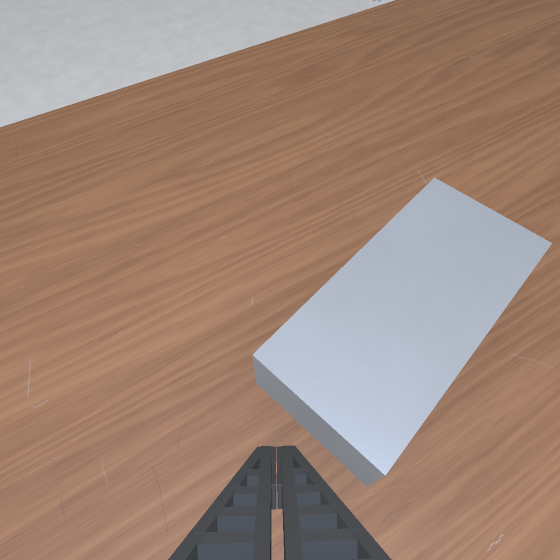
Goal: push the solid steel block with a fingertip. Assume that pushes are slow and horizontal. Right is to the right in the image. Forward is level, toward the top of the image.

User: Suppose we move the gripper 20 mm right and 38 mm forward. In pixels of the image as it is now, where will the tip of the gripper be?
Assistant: (335, 336)

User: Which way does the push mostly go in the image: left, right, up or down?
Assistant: up

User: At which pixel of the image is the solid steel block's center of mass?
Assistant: (404, 312)

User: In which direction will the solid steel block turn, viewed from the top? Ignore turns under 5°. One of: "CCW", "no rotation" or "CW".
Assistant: CW

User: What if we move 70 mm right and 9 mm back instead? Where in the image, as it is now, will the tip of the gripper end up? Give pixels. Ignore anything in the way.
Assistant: (523, 491)

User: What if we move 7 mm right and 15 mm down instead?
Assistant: (296, 464)
